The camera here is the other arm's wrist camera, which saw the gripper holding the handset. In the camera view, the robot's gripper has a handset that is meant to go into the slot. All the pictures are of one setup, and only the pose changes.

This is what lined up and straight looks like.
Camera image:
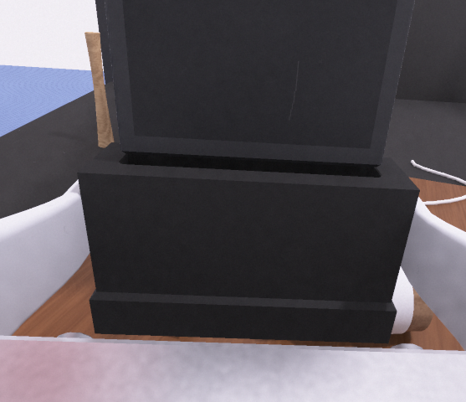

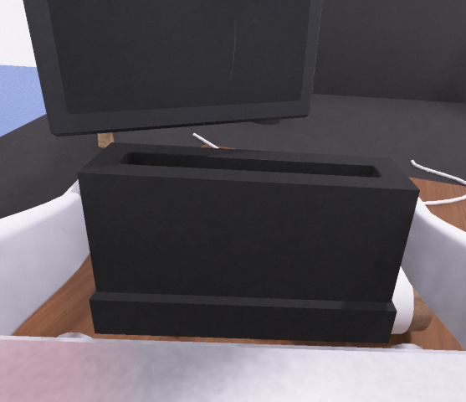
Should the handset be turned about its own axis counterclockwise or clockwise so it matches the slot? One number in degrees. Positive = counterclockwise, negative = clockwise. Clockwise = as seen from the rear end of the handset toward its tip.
-25.0
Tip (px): (194, 122)
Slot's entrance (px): (252, 164)
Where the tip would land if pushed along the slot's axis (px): (195, 156)

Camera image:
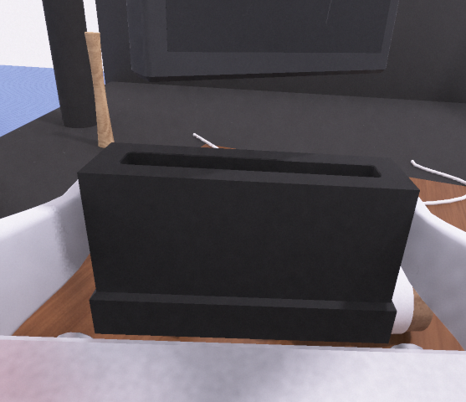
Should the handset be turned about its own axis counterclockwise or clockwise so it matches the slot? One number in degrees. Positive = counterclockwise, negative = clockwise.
-35.4
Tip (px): (280, 74)
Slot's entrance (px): (252, 164)
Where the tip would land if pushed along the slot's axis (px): (273, 170)

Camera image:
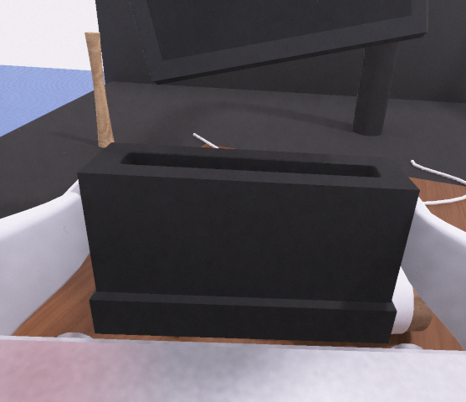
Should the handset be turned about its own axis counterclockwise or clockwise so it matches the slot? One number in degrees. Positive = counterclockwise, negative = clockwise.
-0.3
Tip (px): (287, 60)
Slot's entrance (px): (252, 164)
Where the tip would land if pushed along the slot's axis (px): (279, 159)

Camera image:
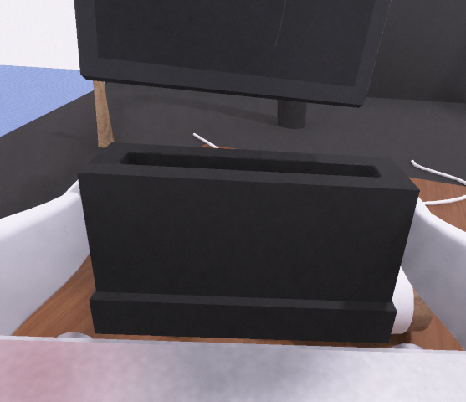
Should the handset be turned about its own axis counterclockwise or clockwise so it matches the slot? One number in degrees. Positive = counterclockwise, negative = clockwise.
-8.1
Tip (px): (231, 91)
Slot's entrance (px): (252, 164)
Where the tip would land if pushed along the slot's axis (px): (229, 163)

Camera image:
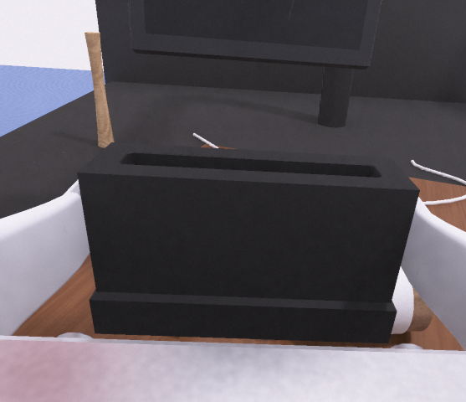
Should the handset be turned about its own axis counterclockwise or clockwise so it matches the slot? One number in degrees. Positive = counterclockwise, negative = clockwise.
-5.2
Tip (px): (254, 60)
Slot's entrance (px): (252, 164)
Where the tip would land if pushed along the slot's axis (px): (250, 140)

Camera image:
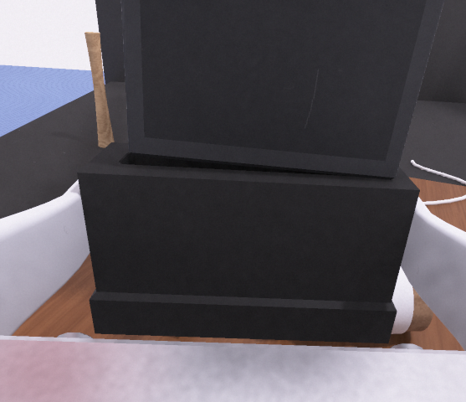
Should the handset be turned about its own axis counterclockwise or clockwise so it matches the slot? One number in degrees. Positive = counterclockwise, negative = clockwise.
0.0
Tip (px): (264, 163)
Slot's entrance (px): (252, 164)
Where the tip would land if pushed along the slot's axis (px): (264, 169)

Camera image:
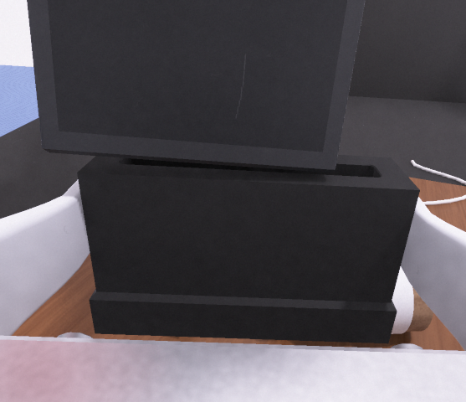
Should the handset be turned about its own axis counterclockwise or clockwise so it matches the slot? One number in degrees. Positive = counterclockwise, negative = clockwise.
-5.1
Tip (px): (197, 159)
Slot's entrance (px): (252, 164)
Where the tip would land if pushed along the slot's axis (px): (197, 174)
